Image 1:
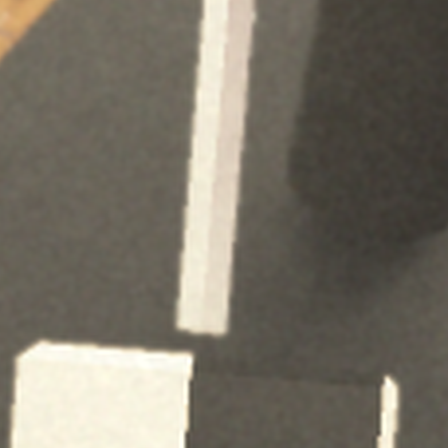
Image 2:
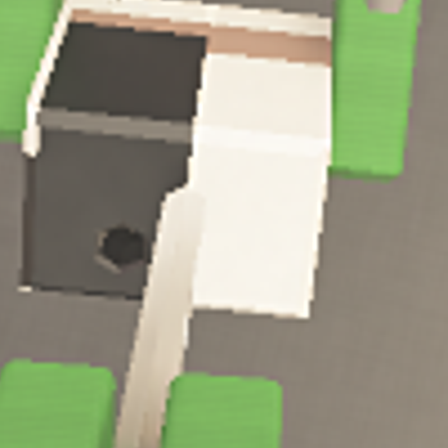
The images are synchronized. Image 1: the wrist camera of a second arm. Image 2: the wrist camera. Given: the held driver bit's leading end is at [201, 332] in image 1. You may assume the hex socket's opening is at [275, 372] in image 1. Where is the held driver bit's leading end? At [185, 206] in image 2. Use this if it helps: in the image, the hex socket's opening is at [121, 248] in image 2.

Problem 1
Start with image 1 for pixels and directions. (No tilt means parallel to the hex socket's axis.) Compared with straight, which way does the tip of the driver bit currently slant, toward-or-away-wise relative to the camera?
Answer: Away from the camera
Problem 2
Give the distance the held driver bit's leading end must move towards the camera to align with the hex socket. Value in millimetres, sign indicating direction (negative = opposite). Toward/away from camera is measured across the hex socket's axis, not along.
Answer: -7
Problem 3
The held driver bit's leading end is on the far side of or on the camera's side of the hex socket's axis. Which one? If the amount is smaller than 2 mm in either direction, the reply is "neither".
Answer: Camera's side
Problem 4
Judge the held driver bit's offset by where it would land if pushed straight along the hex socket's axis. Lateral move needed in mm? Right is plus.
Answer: 7 mm
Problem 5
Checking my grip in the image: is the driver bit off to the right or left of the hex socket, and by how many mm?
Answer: Left, 7 mm
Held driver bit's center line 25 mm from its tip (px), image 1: [224, 65]
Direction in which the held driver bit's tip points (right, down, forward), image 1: [-0.09, 0.99, 0.05]
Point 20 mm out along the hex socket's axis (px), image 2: [101, 338]
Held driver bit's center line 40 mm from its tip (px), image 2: [151, 390]
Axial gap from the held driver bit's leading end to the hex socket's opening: 3 mm
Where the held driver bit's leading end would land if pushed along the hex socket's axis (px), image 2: [187, 195]
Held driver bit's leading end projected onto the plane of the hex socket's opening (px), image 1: [199, 361]
